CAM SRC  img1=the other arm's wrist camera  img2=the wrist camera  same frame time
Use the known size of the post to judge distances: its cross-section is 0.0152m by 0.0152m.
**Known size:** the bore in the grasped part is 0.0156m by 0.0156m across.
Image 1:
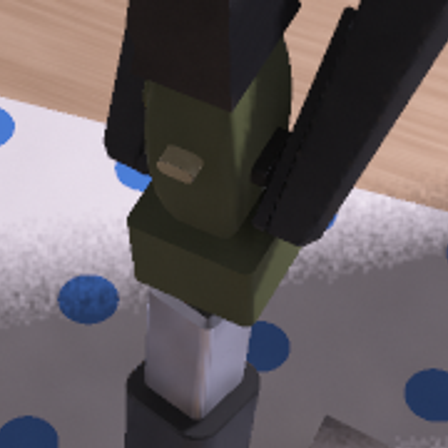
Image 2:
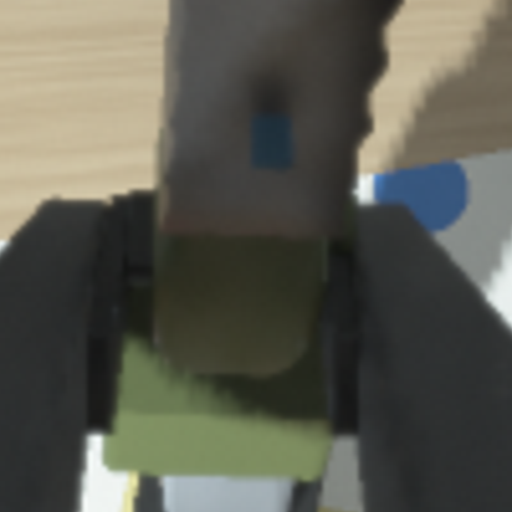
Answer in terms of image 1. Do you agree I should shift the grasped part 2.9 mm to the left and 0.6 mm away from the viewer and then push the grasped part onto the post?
Not yet. Tilt the grasped part's top 5° to the right and 5° away from the viewer, pivoting on its lower end. Turn it 11° clockwise, as seen from its top. Then make that move, and guide it straight on.

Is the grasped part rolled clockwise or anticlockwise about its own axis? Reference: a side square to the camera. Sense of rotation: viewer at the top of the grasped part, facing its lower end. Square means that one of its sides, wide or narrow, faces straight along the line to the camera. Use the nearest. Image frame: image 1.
clockwise

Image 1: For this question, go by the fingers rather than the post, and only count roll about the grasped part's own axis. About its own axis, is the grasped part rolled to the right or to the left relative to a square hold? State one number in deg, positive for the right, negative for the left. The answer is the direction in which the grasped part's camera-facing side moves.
0
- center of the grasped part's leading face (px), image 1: (223, 252)
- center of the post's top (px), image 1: (203, 279)
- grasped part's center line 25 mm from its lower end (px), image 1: (219, 151)
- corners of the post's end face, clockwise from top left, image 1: (154, 281), (199, 239), (253, 276), (208, 319)
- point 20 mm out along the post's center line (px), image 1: (211, 197)
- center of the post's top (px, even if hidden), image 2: (239, 390)
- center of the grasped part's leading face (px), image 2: (214, 371)
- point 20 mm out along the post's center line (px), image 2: (245, 327)
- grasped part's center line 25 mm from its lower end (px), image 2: (232, 257)
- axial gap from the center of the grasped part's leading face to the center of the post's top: 8.0 mm
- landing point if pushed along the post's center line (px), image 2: (213, 395)
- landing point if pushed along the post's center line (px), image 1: (219, 283)

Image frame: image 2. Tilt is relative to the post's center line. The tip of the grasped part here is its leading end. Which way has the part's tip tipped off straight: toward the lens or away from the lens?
Toward the lens, by 7°.

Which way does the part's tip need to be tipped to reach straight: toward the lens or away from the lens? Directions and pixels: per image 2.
Away from the lens, by 7°.
